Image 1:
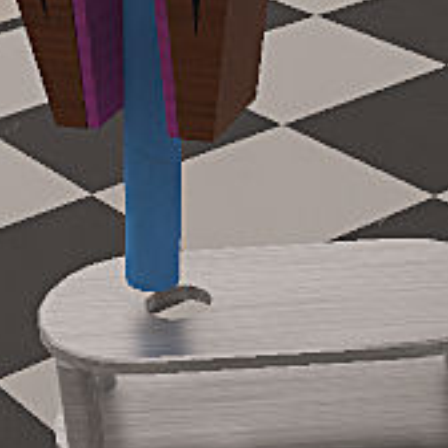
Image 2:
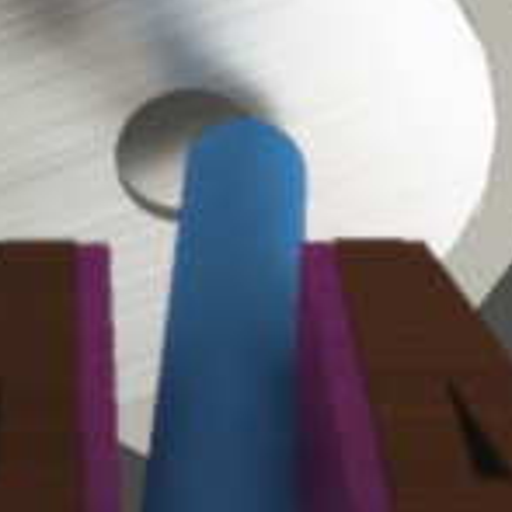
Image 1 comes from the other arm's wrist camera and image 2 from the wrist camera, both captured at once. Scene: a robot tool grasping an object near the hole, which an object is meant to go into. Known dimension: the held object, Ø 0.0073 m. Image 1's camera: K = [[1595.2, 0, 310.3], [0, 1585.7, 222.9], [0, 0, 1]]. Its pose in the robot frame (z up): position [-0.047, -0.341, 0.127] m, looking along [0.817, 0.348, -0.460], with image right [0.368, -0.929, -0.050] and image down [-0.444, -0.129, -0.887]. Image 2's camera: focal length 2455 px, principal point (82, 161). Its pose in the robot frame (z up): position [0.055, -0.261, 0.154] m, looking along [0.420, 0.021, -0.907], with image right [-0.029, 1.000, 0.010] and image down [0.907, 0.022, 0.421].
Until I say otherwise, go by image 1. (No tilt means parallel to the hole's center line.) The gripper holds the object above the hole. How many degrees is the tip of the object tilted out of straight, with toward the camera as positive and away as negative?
-2.6°
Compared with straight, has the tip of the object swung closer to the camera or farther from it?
farther
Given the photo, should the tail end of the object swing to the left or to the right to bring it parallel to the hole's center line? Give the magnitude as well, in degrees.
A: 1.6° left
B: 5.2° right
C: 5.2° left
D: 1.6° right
C
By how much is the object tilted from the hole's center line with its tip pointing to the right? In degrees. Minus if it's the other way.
-5.2
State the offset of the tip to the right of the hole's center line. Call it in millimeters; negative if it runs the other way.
-3
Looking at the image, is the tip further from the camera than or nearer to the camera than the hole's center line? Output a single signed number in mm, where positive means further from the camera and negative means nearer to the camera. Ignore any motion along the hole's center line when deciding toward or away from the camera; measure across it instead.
1
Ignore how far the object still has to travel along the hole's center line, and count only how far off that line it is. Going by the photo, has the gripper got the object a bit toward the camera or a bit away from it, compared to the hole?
A bit away from the camera, 1 mm.
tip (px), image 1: (153, 277)
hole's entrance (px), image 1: (178, 301)
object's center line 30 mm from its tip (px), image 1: (152, 72)
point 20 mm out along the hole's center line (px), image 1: (164, 167)
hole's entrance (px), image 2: (189, 157)
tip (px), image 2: (245, 174)
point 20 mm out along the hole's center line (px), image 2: (208, 316)
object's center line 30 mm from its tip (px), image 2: (225, 442)
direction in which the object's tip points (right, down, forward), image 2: [0.09, -0.42, 0.90]
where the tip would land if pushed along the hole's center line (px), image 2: (241, 149)
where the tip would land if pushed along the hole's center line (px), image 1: (155, 300)
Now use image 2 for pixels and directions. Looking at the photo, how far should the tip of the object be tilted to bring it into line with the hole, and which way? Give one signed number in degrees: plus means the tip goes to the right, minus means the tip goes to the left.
-5.8°
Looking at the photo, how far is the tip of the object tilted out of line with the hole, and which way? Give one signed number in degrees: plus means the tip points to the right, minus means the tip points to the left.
5.8°
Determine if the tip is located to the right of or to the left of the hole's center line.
right
